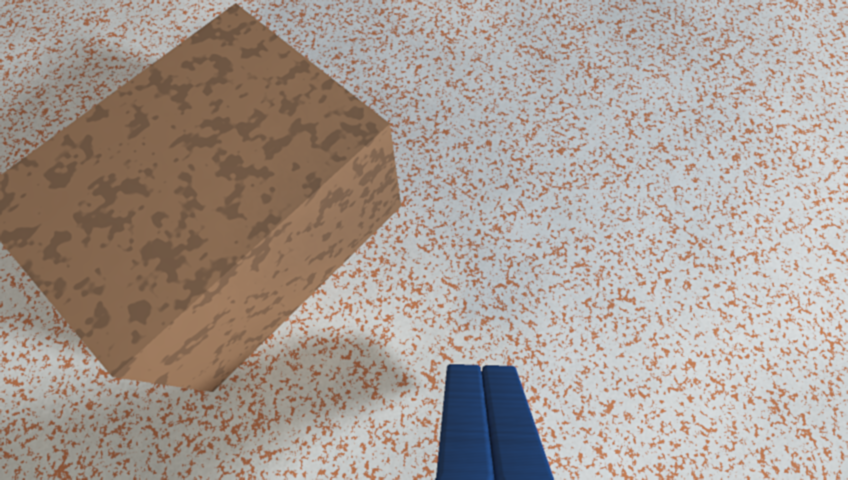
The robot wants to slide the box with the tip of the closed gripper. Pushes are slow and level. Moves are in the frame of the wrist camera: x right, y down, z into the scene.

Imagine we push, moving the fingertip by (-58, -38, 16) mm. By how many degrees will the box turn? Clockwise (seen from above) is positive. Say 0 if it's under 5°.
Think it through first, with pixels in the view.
The push goes from (480, 388) to (232, 209).
In the view, it goes mostly left.
The center of mass is at (223, 203). Projected to the push's height, it's at (227, 207).
The push's line passes through the center of mass.
Pushing left, through the center of mass, slides it with almost no turn.
Answer: 0
